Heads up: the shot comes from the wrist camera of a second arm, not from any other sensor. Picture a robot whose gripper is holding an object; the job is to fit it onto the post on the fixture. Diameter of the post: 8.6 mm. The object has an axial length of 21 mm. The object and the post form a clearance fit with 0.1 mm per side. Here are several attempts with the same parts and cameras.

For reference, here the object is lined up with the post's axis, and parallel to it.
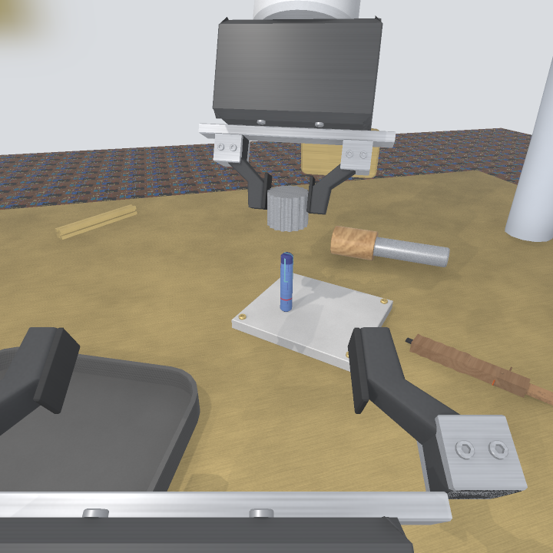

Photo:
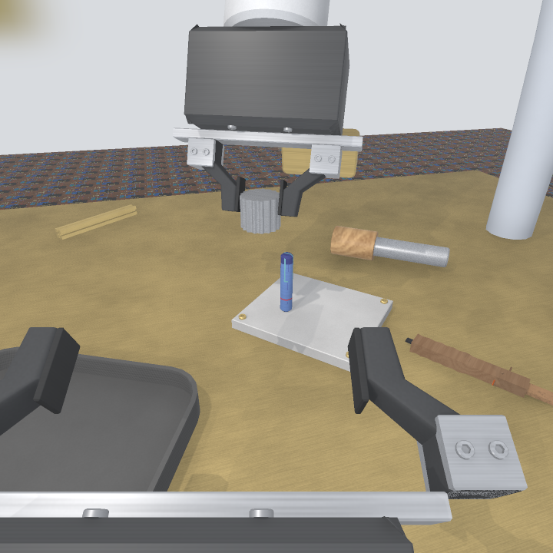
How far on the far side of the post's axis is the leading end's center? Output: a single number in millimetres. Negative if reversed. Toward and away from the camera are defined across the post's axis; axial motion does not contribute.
5.2

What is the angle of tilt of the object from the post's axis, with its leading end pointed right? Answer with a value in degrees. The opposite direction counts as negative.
0
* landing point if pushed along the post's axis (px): (261, 250)
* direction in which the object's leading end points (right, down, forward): [0.00, 0.87, 0.49]
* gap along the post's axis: 17.8 mm

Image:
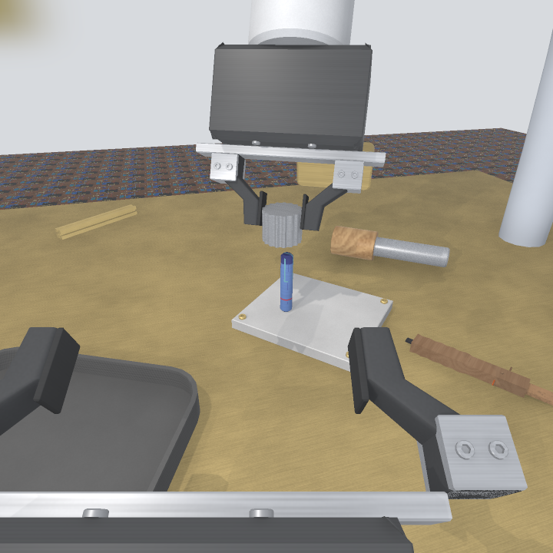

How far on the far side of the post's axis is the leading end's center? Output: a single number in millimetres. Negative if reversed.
2.6

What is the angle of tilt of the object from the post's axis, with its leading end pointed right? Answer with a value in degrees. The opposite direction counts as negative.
0
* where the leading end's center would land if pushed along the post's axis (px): (281, 252)
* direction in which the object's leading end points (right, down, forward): [0.00, 0.87, 0.49]
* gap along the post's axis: 9.2 mm

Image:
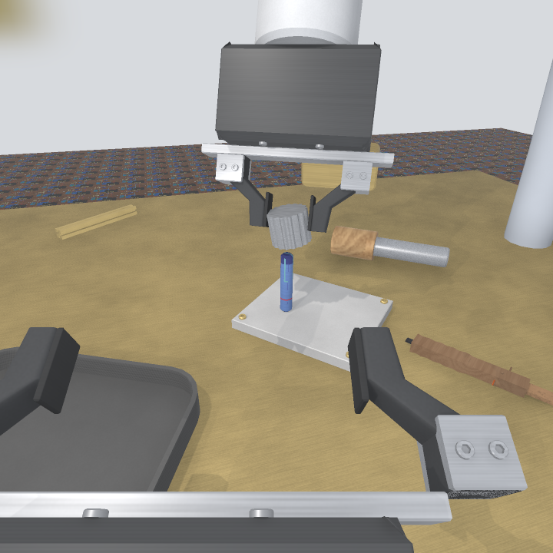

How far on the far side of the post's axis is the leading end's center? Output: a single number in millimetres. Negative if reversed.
-0.8

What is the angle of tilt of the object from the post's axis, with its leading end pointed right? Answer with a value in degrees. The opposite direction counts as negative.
10
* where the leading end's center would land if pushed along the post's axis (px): (291, 254)
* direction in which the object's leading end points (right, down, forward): [0.17, 0.88, 0.45]
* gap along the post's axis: 9.7 mm

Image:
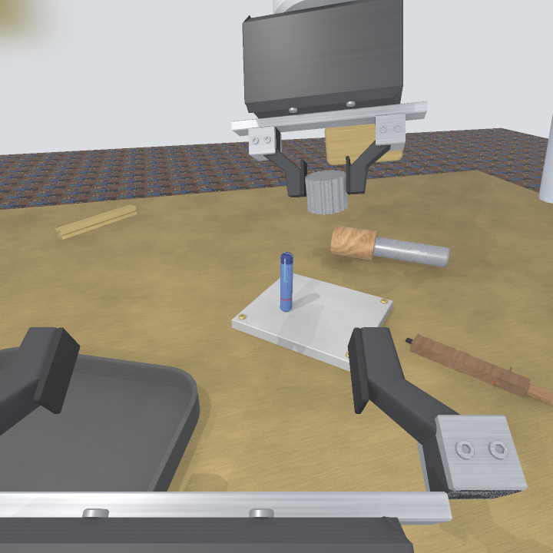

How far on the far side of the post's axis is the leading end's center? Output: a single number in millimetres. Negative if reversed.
10.7

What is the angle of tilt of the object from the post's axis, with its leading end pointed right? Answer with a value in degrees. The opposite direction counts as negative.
7
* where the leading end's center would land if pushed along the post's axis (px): (324, 248)
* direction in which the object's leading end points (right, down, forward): [0.12, 0.88, 0.46]
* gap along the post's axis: 29.5 mm

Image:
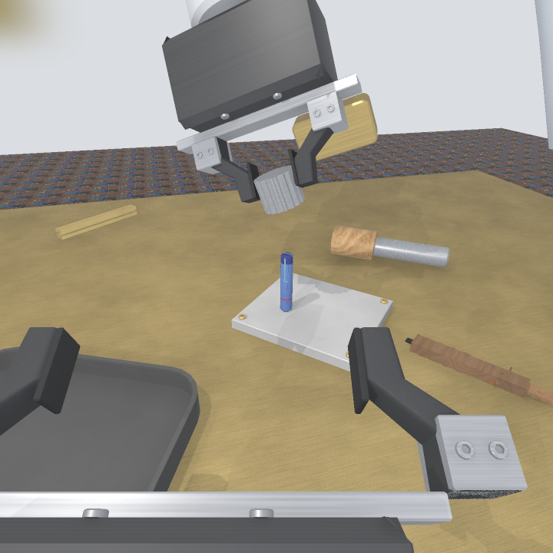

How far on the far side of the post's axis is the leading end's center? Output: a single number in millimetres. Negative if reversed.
0.4

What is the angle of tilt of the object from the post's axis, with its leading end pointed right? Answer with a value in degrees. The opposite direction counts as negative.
20
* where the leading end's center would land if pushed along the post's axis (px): (284, 253)
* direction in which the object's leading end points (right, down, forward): [0.34, 0.85, 0.40]
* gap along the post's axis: 33.7 mm

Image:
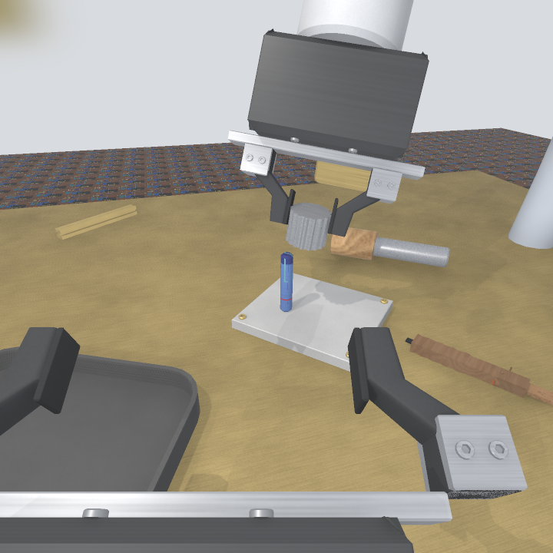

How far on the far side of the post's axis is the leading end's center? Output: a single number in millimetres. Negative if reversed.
-2.7

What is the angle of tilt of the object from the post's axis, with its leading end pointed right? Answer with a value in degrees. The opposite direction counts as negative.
-7
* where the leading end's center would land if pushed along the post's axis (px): (304, 256)
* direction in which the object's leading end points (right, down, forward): [-0.13, 0.84, 0.53]
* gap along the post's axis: 11.1 mm

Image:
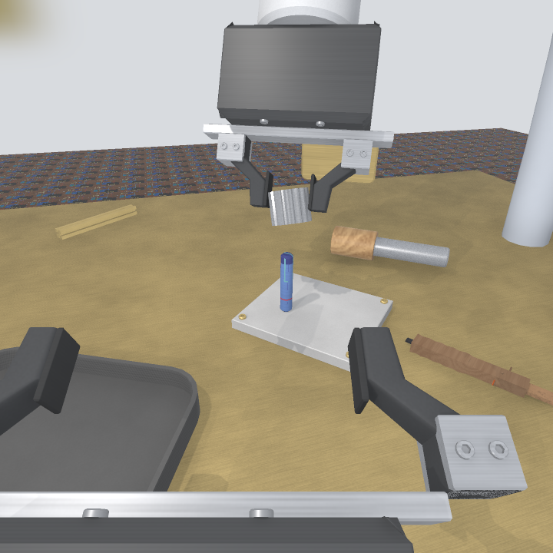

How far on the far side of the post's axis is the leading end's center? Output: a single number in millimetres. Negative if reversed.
2.9

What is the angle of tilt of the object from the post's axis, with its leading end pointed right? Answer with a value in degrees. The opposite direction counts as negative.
8
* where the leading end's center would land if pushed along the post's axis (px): (291, 252)
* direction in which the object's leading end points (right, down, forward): [0.13, 0.98, 0.16]
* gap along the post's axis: 20.8 mm
